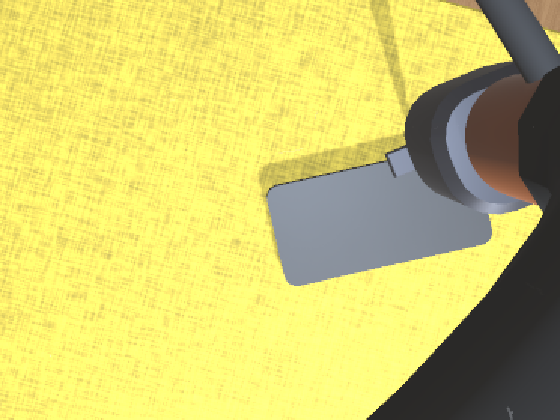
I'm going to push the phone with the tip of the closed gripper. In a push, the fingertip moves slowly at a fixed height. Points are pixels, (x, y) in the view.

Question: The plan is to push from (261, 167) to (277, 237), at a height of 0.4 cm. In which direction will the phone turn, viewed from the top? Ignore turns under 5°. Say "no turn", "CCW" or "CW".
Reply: CCW
